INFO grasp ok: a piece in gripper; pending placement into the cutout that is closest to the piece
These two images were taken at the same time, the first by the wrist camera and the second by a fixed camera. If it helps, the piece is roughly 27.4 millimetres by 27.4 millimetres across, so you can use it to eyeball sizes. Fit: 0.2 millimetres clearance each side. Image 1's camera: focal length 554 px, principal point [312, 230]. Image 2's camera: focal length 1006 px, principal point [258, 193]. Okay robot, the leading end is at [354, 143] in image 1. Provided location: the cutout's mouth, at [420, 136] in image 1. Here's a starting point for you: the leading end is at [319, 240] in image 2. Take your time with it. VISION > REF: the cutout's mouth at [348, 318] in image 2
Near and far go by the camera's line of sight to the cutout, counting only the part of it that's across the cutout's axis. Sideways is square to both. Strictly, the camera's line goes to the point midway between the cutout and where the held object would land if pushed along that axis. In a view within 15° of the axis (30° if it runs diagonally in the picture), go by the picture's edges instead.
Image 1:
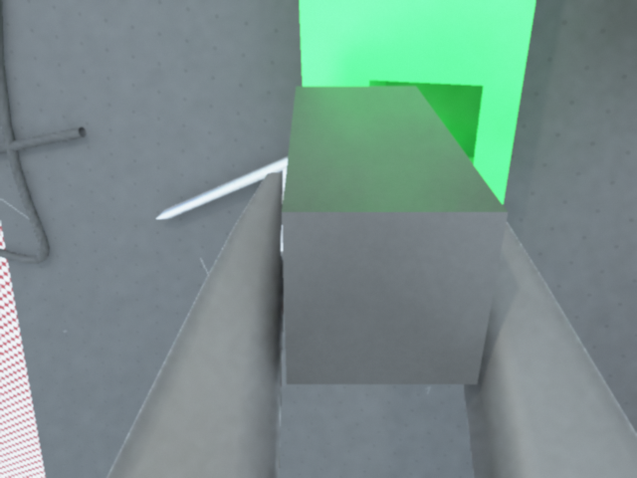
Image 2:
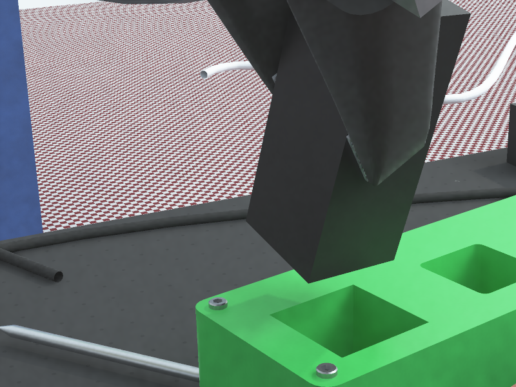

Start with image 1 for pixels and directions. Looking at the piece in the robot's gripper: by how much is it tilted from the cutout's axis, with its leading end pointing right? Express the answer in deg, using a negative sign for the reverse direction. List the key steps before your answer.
Leading end at [354, 143]
50 mm back along its center line: [374, 244]
If it were straight, that would be at [287, 252]
The difference has a component of 75.6 px right
At about 6.17 px/mm, that's 75.6 / 6.17 = 12.3 mm
Its back end leans asin(12.3 / 50) = 14° that way, so its leading end points left
=> -14
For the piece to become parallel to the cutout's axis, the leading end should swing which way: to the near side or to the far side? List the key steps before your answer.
Leading end at [354, 143]
50 mm back along its center line: [374, 244]
If it were straight, that would be at [287, 252]
The difference has a component of 37.9 px to the near side
At about 5.05 px/mm, that's 37.9 / 5.05 = 7.5 mm
Its back end leans asin(7.5 / 50) = 9° that way, so its leading end points to the far side
=> Near side
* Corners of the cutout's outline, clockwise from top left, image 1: [369, 79], [483, 85], [470, 190], [366, 180]
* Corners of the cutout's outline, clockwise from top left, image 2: [269, 314], [353, 284], [429, 322], [342, 357]
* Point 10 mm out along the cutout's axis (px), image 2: [348, 281]
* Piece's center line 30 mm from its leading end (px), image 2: [346, 138]
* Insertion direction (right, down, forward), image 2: [0.03, 0.94, 0.34]
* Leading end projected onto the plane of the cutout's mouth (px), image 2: [319, 295]
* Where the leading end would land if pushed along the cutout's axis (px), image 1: [367, 122]
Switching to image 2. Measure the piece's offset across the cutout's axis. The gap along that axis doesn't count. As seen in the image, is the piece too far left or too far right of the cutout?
Too far left
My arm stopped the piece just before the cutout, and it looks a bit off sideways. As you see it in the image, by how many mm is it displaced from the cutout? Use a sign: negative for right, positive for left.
+7.1 mm
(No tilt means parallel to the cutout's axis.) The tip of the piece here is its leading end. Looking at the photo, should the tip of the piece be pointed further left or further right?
It should be pointed further right.
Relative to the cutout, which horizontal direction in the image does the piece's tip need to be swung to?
Right
